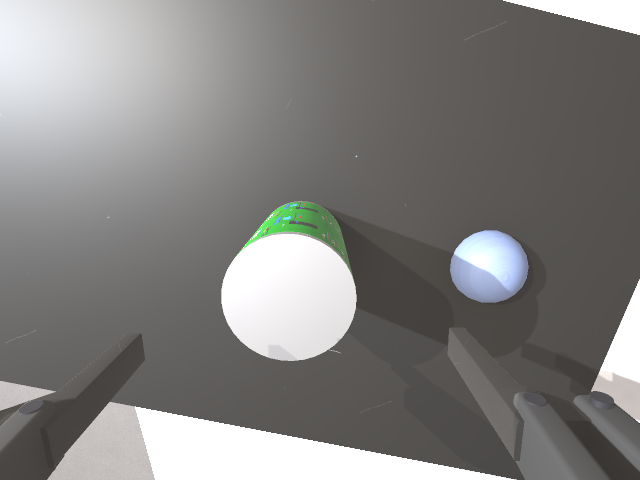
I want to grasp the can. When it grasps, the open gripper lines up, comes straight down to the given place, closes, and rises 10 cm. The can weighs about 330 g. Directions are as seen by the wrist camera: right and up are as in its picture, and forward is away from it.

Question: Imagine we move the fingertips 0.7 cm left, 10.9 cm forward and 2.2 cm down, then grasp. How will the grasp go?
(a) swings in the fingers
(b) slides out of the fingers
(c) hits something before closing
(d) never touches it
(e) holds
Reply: b

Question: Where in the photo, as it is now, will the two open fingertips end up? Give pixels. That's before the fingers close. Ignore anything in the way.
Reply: (213, 332) and (378, 329)
